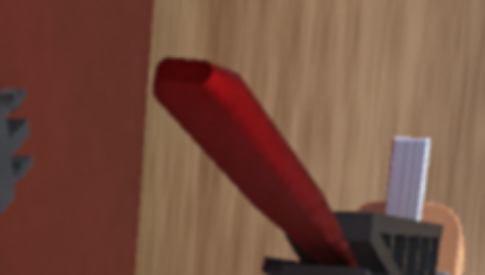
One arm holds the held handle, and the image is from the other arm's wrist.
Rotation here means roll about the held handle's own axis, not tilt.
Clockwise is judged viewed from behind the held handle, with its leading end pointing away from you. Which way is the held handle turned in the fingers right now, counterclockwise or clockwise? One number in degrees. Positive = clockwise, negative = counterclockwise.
-6
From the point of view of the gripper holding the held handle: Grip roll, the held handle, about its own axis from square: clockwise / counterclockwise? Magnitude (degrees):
counterclockwise, 6°
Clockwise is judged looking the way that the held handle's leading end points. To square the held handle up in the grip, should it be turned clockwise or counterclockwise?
clockwise
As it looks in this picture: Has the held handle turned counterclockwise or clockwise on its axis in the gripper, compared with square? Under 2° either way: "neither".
clockwise
